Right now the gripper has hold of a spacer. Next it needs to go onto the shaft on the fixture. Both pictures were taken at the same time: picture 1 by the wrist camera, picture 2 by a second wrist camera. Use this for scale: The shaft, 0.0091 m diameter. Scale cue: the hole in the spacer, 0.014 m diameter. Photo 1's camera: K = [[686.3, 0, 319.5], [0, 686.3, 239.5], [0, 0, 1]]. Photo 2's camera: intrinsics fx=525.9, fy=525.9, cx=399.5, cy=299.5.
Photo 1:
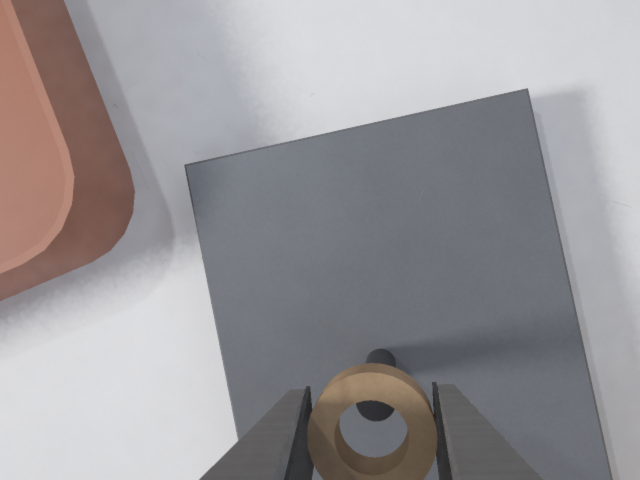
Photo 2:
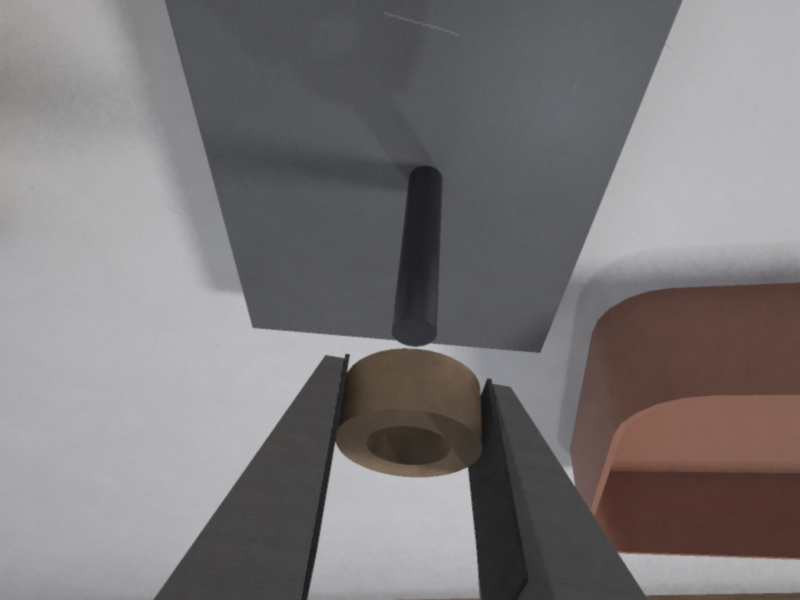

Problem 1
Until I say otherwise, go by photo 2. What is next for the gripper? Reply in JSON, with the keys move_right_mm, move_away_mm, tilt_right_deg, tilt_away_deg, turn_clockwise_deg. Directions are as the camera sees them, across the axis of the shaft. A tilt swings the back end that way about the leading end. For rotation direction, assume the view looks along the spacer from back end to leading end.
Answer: {"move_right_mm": -0.4, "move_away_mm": 1.4, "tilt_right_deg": 0, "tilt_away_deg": 0, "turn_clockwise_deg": 0}
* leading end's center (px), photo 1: (373, 422)
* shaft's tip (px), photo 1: (375, 401)
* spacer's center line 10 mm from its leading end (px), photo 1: (371, 435)
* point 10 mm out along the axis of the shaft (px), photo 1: (374, 411)
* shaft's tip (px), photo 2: (414, 333)
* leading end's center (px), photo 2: (412, 387)
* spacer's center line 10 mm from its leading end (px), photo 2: (408, 438)
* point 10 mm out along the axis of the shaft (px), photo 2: (410, 374)
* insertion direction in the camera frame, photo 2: [0.08, -0.74, 0.67]
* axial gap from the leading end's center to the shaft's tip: 14 mm
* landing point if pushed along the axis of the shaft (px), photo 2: (416, 328)
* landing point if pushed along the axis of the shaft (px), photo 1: (375, 407)
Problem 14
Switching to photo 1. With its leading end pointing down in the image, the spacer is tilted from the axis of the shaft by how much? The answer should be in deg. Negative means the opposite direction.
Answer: 0.2
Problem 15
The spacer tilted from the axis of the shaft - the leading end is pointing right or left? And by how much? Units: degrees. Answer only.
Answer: 0.2° right
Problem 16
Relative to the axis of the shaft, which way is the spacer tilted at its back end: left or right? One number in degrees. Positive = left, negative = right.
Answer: 0.2
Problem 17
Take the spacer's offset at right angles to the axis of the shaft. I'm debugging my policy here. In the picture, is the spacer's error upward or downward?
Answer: Downward
